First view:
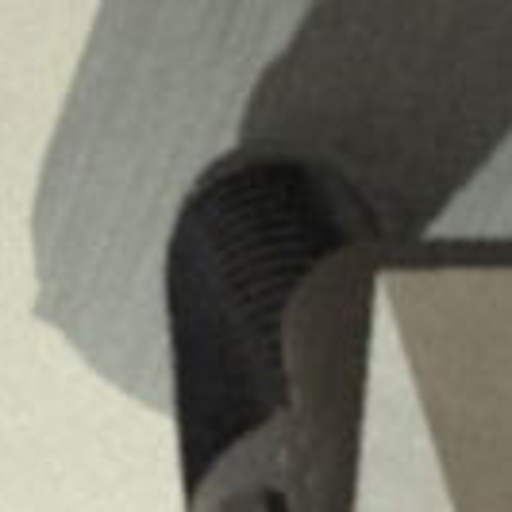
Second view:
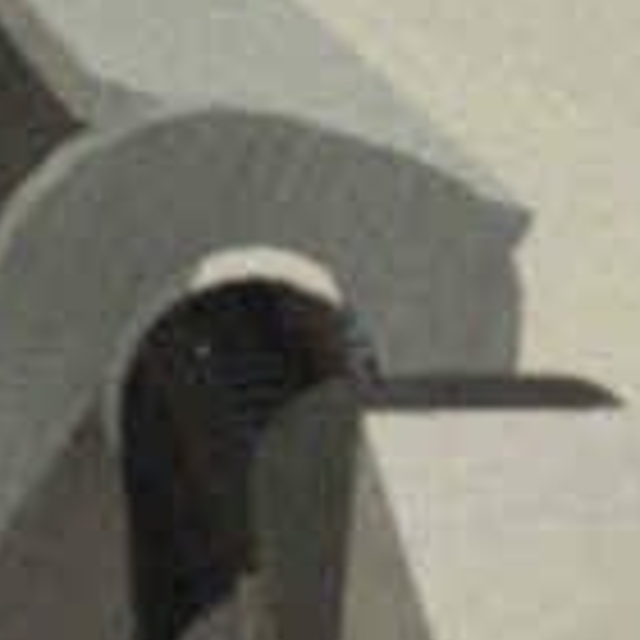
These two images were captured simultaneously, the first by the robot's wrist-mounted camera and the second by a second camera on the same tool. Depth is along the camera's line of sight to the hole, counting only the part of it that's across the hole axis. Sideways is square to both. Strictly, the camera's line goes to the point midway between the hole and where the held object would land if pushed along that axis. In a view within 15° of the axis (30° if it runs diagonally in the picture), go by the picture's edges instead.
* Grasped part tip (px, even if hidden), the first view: x=273, y=258
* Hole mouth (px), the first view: x=280, y=252
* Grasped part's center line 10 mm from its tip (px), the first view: x=282, y=302
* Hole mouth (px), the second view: x=232, y=380
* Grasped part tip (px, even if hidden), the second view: x=245, y=398
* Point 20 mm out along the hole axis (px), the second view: x=326, y=505
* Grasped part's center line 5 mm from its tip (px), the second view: x=250, y=424
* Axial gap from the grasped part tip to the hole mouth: 0.26 cm
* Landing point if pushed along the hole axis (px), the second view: x=233, y=383
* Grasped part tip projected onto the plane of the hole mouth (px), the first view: x=278, y=250
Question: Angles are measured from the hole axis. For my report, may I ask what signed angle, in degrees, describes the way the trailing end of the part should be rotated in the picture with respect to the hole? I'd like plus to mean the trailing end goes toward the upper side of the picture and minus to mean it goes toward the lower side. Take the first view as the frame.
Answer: +5°
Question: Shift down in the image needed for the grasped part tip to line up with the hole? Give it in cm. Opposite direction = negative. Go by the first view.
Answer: 0.02
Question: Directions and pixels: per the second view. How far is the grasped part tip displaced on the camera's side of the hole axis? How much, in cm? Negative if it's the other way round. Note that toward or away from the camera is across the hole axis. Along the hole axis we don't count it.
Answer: -0.03
